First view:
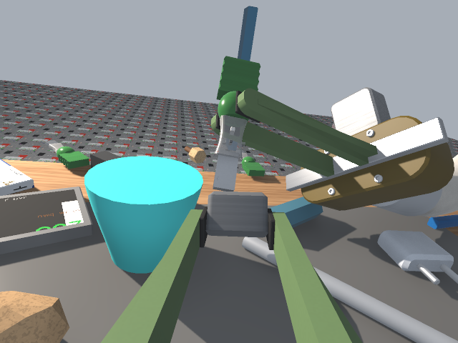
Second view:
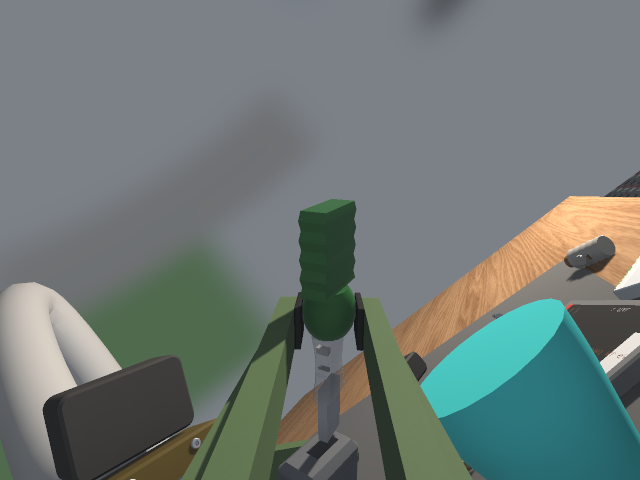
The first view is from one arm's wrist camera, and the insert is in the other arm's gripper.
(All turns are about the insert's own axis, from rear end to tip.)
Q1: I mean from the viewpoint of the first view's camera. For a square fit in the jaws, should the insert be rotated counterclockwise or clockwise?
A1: clockwise
